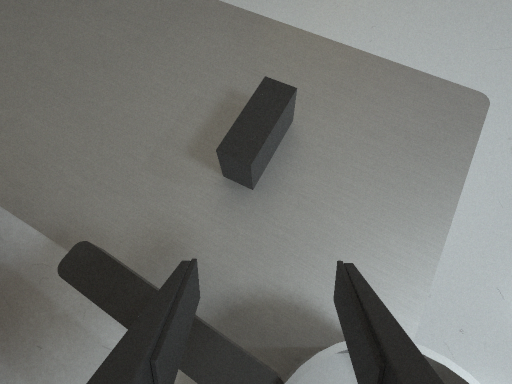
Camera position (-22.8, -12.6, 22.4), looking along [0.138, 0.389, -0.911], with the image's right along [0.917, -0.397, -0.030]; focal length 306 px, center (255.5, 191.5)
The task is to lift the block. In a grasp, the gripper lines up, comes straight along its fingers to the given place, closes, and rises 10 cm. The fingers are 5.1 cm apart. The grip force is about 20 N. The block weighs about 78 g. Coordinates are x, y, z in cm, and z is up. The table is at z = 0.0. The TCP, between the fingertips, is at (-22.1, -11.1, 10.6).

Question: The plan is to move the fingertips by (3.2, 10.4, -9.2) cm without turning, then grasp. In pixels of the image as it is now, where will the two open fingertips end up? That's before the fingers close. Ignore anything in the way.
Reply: (217, 157) and (281, 157)

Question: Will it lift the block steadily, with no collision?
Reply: Yes
